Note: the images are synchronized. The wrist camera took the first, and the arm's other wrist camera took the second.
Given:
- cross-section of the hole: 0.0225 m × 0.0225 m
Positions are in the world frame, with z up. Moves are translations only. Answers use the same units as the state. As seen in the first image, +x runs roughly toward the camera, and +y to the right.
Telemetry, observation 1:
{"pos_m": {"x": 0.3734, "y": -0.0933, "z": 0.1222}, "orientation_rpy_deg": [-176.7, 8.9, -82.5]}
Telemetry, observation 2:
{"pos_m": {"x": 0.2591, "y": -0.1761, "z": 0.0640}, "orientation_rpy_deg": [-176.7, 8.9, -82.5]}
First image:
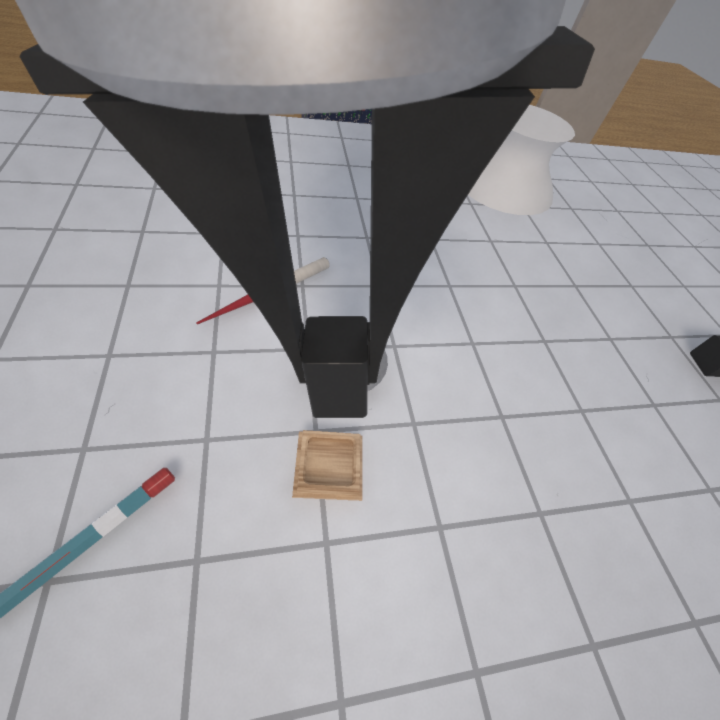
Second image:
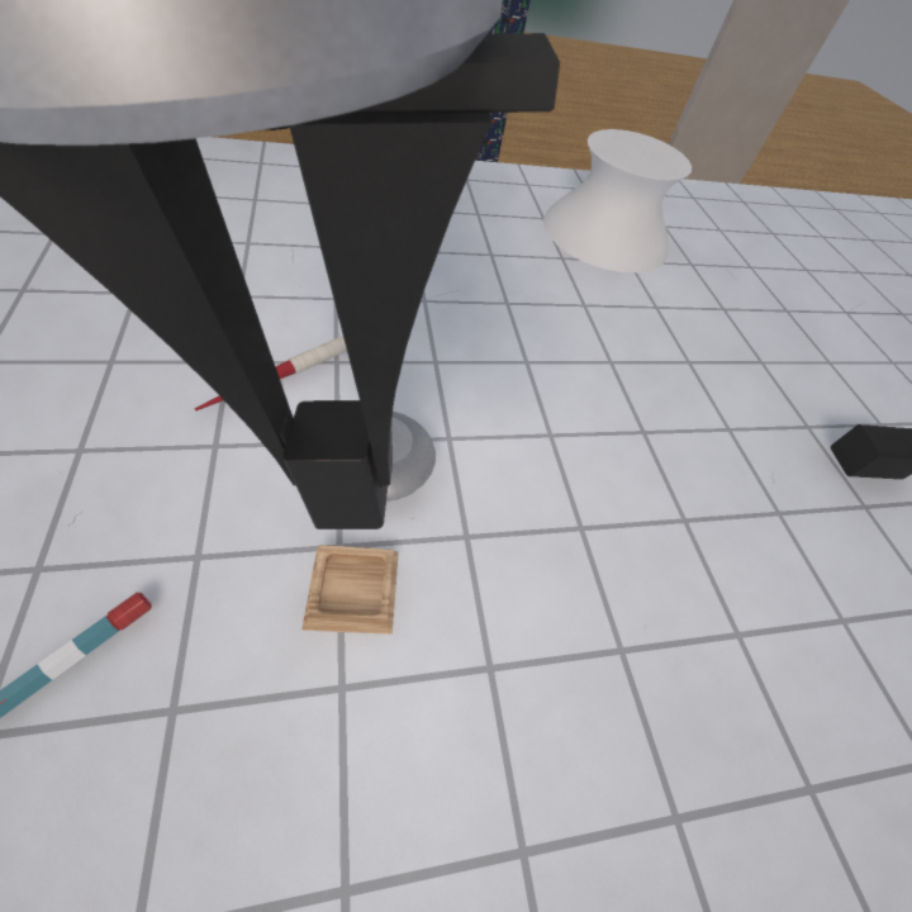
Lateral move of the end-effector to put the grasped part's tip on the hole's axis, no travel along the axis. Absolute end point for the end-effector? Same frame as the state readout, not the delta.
{"x": 0.2690, "y": -0.1748, "z": 0.0640}
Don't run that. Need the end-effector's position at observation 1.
{"x": 0.3734, "y": -0.0933, "z": 0.1222}
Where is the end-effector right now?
{"x": 0.2591, "y": -0.1761, "z": 0.0640}
